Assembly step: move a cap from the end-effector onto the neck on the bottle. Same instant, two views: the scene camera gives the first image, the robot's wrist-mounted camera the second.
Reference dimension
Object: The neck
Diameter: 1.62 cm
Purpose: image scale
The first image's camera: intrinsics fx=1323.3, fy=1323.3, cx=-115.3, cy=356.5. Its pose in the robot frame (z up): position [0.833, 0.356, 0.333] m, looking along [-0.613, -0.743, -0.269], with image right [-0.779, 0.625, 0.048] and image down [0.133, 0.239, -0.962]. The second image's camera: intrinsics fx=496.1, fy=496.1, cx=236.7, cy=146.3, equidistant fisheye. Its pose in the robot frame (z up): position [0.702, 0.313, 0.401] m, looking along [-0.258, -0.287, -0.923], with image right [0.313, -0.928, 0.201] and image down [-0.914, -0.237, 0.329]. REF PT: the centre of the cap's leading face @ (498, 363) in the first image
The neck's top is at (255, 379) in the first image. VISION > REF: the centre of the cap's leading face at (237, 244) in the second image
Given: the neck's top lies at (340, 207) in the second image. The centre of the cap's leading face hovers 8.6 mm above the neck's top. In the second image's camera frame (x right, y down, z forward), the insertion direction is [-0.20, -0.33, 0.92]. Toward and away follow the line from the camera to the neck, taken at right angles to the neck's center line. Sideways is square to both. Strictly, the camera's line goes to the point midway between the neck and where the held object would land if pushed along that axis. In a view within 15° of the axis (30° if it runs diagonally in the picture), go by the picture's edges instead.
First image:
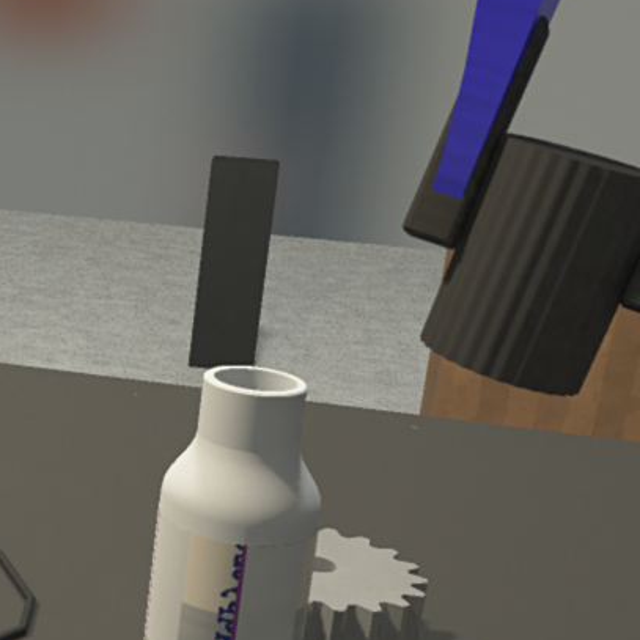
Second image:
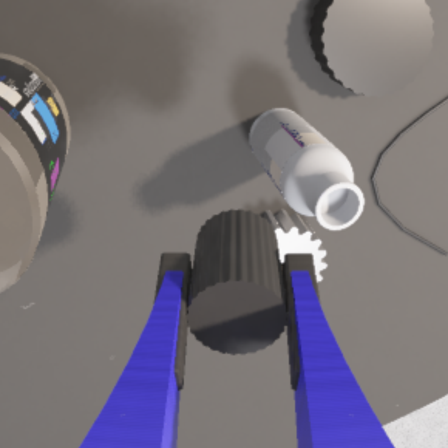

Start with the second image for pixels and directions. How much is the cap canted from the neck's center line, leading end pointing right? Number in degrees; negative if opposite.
11.0
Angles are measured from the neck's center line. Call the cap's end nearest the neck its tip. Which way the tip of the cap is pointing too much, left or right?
It points too much to the right.
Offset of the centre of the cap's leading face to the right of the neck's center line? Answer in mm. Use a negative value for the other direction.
-32
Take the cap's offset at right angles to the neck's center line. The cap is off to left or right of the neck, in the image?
Left
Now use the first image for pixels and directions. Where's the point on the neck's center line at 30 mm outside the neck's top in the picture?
(279, 194)
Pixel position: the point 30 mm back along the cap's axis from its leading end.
(581, 169)
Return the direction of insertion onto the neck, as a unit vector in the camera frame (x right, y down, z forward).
[-0.05, 0.96, 0.27]
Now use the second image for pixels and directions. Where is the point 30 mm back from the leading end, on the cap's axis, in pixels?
(237, 314)
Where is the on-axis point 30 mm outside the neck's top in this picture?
(383, 257)
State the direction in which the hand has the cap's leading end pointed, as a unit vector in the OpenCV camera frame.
[0.00, -0.37, 0.93]
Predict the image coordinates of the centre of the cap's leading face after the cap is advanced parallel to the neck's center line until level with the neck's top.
(231, 230)
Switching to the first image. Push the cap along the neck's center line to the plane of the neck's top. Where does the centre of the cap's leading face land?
(488, 418)
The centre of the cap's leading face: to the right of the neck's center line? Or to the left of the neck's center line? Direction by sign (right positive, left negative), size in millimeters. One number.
34
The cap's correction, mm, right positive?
-34 mm
